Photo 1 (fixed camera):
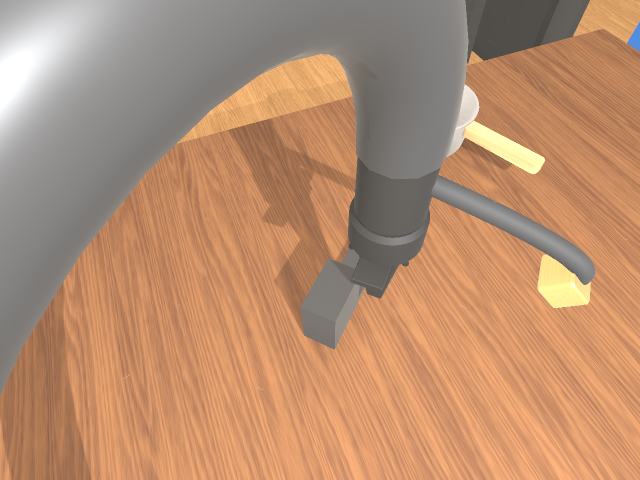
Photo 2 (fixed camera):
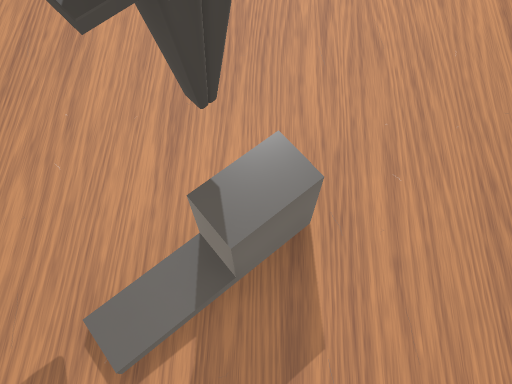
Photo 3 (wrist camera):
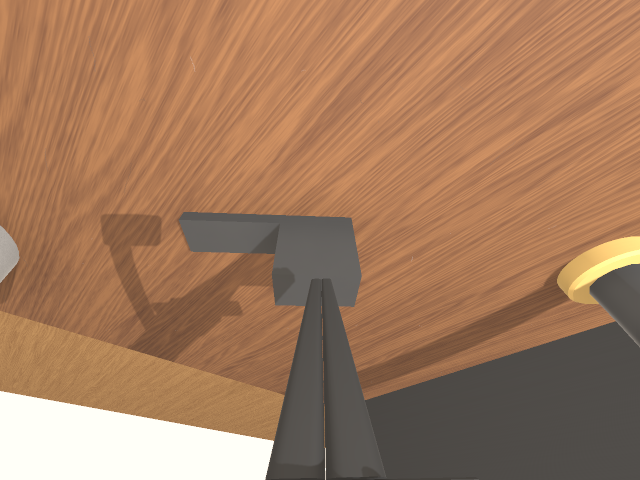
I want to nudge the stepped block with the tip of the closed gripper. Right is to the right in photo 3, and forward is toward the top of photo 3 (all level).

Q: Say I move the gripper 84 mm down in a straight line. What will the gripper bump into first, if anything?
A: Nothing
